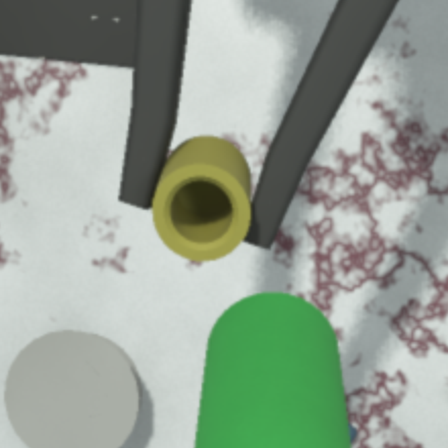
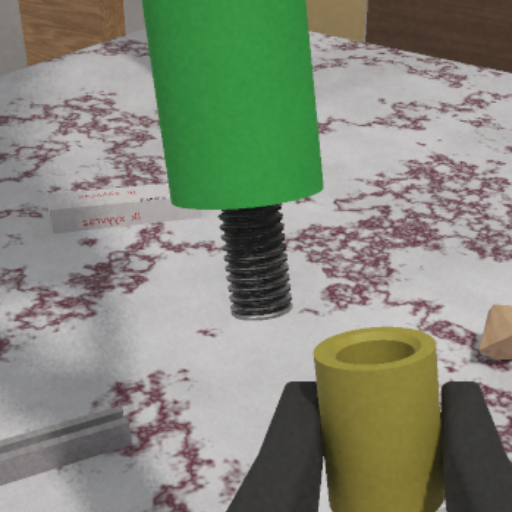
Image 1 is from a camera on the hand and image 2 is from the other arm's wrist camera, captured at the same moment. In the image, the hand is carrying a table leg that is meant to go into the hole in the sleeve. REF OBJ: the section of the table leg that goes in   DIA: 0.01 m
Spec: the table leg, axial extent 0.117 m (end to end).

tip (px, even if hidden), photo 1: [272, 318]
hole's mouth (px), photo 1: [201, 213]
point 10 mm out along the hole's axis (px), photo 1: [198, 229]
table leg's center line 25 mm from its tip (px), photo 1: [272, 370]
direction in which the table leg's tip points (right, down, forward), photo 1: [-0.02, -0.49, 0.87]
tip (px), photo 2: [262, 311]
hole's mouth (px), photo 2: [374, 347]
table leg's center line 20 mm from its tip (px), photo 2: [247, 184]
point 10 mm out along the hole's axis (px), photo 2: [369, 279]
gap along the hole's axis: 2.0 mm
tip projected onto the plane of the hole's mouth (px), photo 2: [263, 323]
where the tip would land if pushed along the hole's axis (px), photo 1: [272, 314]
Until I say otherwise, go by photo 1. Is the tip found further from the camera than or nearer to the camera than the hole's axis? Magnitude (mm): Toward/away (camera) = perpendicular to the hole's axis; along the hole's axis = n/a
further, 17.6 mm
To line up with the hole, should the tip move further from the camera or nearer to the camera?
nearer
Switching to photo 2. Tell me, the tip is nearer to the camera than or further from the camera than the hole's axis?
further
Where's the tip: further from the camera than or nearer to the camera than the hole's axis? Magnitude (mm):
further, 16.0 mm
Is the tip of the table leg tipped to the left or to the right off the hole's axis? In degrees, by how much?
left, 0.1 deg
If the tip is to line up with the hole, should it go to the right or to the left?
right
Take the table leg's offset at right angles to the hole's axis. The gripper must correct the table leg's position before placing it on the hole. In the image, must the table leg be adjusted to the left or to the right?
To the right
